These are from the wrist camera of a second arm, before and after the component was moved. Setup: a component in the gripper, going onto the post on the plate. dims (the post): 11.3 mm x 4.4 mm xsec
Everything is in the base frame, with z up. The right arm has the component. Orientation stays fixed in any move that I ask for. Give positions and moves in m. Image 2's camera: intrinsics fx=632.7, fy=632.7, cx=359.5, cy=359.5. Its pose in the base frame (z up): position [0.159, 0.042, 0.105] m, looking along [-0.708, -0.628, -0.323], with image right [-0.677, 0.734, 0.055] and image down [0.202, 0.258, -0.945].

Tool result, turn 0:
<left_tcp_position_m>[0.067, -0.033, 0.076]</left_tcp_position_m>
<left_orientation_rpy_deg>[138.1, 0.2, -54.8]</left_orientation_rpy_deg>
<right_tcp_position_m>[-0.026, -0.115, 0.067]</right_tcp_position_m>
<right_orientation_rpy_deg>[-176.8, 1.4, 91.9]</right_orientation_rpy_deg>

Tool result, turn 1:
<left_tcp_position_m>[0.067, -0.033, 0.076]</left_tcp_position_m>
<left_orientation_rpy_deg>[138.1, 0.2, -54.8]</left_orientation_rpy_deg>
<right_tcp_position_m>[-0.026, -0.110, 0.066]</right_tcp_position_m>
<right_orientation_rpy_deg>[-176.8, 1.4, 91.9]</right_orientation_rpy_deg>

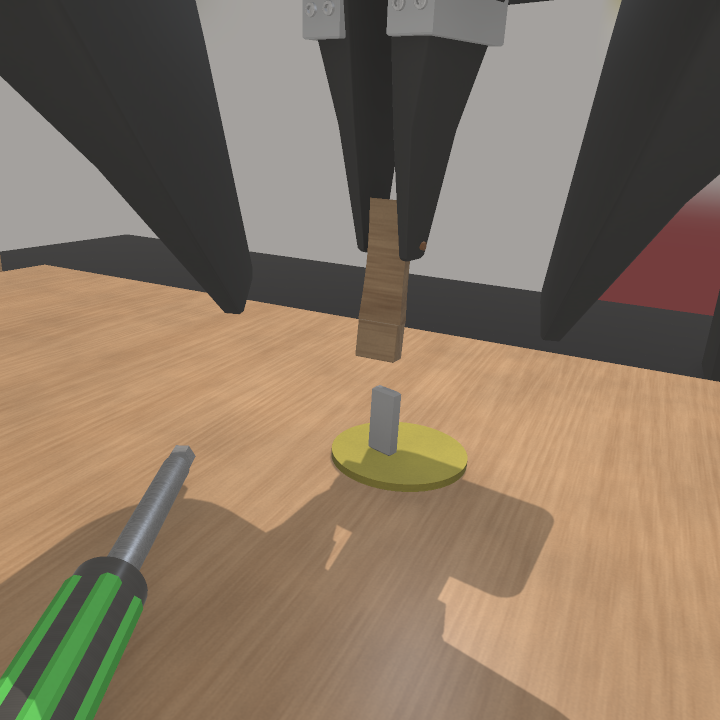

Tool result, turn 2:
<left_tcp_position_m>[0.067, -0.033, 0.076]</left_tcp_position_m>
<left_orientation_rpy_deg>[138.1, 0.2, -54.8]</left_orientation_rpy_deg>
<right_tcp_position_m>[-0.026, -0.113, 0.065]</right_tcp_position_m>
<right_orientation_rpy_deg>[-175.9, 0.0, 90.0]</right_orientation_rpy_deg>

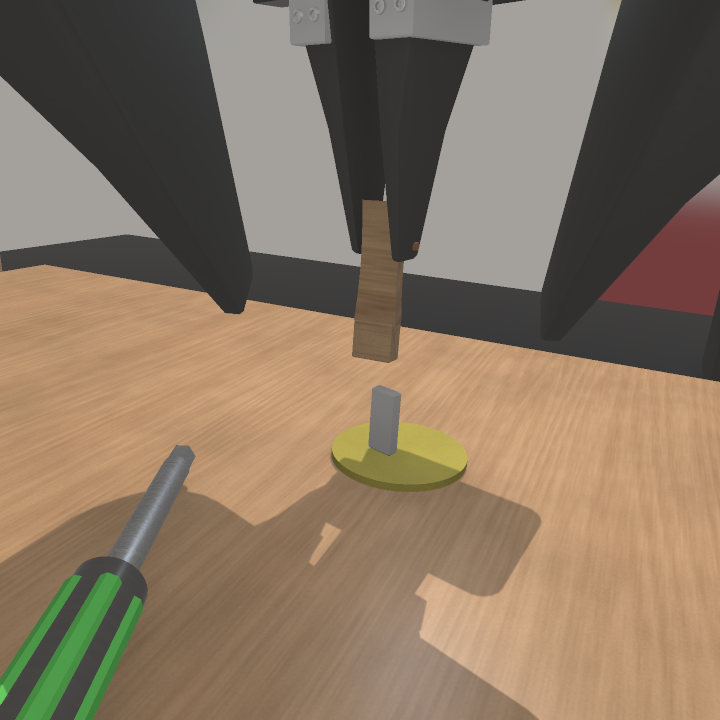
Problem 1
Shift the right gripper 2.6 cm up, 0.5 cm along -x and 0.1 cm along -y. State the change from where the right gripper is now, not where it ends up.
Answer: [-0.005, -0.001, 0.026]
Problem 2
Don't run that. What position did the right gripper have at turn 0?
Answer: [-0.026, -0.115, 0.067]
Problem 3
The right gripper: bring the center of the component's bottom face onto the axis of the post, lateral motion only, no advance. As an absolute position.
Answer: [-0.026, -0.106, 0.065]
